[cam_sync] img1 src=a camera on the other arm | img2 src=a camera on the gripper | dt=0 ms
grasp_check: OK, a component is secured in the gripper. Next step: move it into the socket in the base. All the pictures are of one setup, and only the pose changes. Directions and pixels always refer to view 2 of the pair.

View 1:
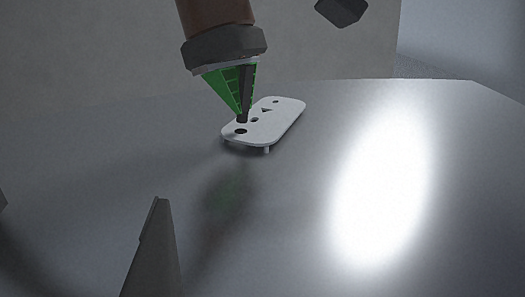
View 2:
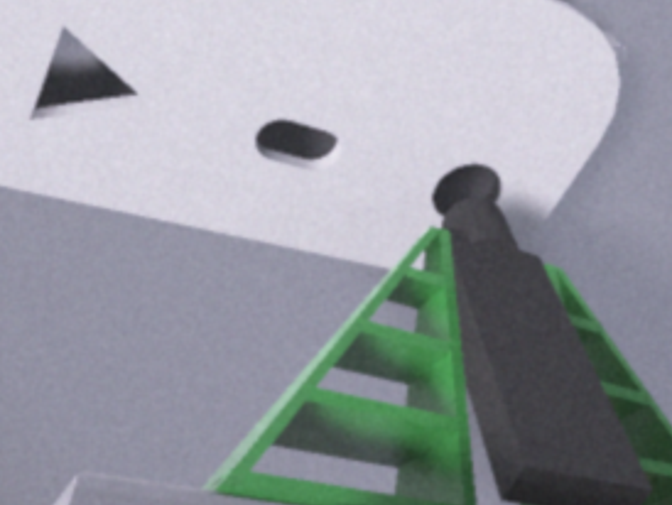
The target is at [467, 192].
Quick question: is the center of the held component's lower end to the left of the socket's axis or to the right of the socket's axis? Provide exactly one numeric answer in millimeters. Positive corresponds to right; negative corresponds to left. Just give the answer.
-1.4

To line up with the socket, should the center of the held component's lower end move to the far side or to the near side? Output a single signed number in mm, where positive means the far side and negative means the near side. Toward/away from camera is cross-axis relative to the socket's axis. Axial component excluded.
1.6
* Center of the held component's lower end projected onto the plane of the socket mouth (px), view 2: [457, 190]
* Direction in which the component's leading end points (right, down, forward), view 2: [-0.25, -0.48, 0.84]

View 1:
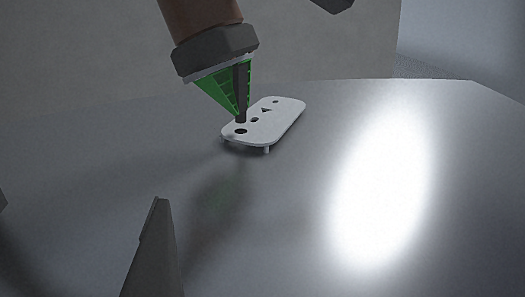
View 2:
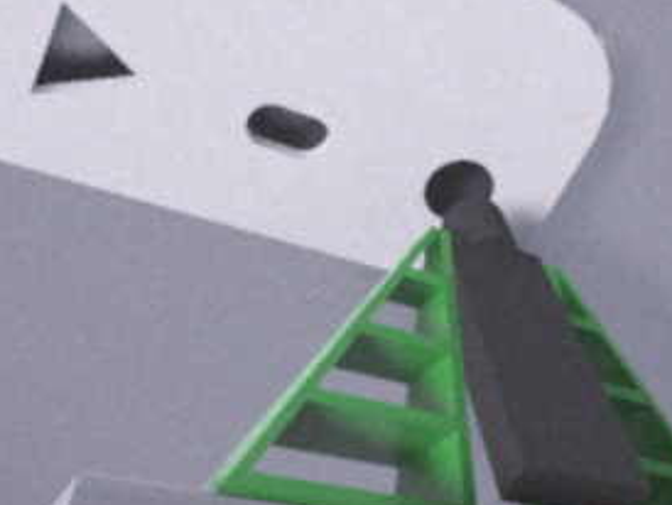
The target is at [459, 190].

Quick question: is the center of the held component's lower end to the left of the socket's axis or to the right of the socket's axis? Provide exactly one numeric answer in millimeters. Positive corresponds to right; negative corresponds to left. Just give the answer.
0.0

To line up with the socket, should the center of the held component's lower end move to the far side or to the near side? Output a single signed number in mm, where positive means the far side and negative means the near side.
0.0
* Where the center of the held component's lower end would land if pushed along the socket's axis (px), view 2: [459, 190]
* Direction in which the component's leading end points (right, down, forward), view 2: [-0.25, -0.48, 0.84]

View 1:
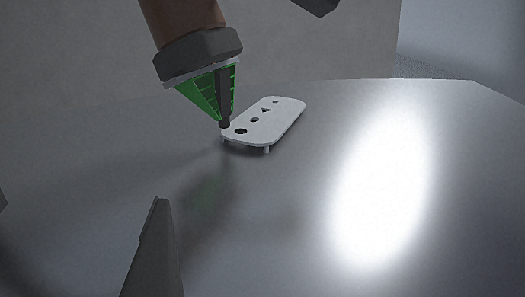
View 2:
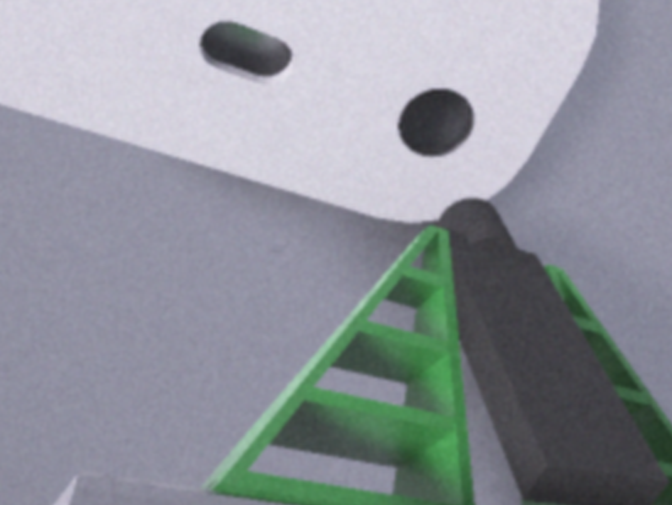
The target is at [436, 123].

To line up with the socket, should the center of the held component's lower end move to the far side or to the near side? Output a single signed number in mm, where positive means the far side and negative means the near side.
-15.9
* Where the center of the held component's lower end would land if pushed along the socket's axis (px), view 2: [457, 200]
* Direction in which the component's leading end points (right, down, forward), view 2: [-0.31, -0.48, 0.82]

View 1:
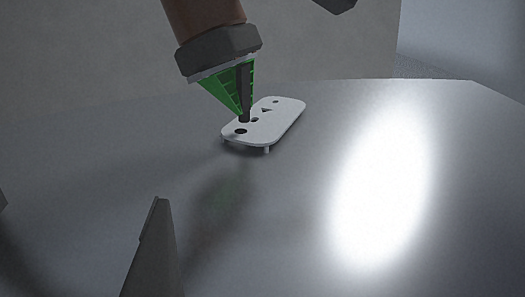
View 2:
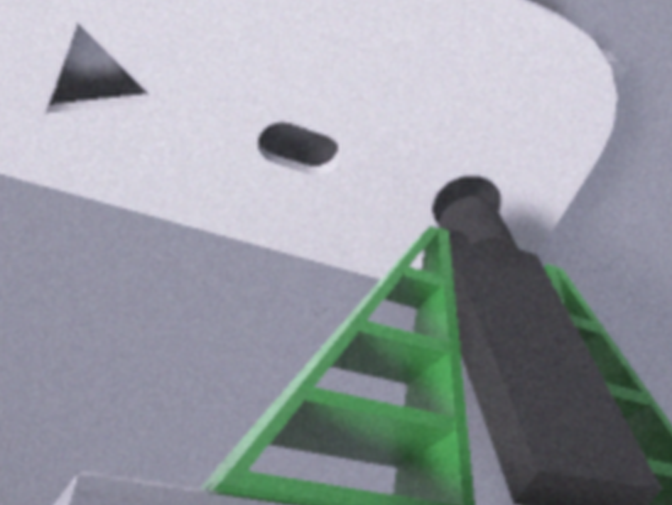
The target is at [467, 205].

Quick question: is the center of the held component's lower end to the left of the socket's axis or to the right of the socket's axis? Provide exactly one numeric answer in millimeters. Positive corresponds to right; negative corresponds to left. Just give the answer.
-0.8

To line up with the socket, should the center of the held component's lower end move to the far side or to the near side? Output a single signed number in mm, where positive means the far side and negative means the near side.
3.9
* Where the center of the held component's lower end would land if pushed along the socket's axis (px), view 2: [456, 190]
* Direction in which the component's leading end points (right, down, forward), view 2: [-0.29, -0.50, 0.82]
